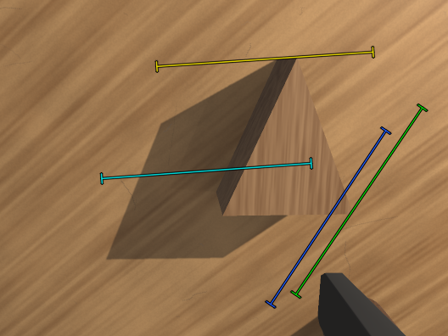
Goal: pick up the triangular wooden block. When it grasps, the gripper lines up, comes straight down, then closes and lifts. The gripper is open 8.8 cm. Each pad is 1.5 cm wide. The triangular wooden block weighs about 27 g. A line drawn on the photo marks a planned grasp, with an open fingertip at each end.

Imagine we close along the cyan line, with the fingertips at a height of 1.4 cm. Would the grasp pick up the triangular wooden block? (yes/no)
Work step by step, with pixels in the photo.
Open fingertips: (101, 178) and (311, 163)
Way in: a finger hits the triangular wooden block at (324, 188).
Answer: no
